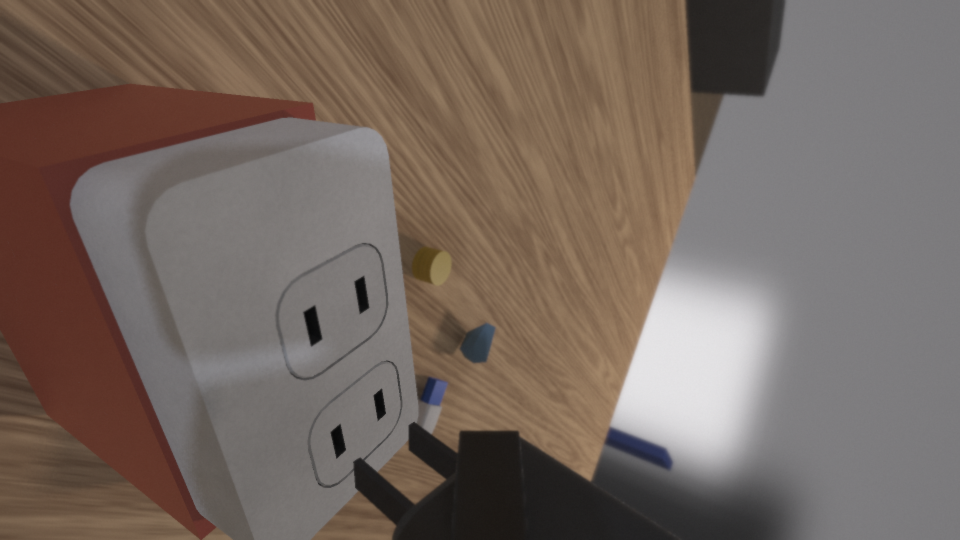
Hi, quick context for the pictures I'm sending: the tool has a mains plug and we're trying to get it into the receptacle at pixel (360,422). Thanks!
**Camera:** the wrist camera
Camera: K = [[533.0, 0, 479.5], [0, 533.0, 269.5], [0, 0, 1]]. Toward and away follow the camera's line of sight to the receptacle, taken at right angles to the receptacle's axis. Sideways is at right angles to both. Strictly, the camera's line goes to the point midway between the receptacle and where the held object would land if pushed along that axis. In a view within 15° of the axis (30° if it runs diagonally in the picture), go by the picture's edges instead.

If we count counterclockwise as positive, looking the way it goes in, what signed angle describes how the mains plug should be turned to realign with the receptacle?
5°
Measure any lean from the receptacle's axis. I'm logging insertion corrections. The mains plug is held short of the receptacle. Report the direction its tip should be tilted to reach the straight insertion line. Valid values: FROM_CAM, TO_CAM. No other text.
TO_CAM
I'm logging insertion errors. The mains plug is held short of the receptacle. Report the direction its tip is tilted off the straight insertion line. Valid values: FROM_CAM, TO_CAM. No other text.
FROM_CAM
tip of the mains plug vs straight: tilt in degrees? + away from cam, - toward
+3°
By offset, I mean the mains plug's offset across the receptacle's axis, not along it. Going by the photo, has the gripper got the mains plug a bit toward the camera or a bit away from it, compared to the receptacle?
A bit toward the camera, 9.6 mm.
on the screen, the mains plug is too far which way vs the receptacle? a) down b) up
a
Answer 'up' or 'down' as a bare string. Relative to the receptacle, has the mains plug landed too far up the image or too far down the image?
down
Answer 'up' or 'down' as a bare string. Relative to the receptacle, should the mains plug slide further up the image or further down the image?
up
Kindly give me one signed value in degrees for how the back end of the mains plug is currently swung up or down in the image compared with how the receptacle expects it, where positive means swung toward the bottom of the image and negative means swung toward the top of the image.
+9°
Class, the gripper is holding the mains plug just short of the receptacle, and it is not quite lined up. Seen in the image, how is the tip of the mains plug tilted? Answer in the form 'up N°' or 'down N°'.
up 9°
